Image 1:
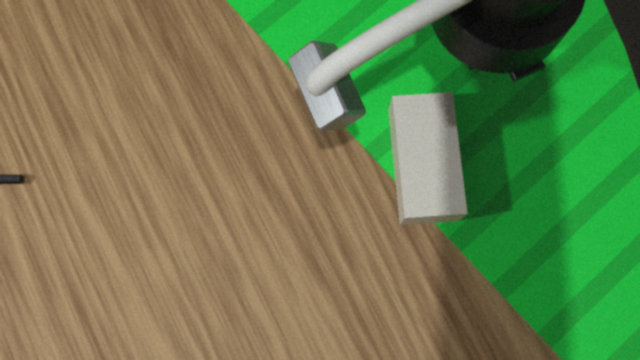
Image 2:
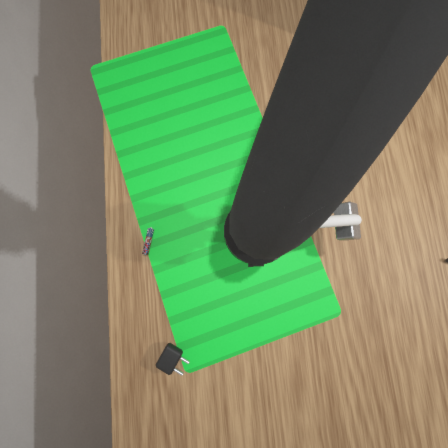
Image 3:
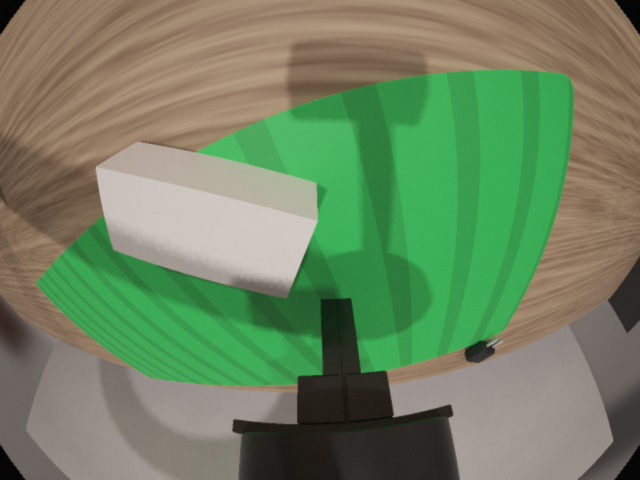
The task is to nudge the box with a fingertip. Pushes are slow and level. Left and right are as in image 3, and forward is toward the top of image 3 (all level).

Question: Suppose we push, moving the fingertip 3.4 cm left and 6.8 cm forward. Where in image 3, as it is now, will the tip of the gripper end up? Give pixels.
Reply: (253, 197)

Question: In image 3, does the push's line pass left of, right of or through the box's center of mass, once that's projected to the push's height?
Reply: Right of it

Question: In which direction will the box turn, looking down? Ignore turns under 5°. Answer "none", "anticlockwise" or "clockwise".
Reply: anticlockwise

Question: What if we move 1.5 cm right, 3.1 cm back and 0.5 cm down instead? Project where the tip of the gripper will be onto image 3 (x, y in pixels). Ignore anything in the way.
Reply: (354, 323)
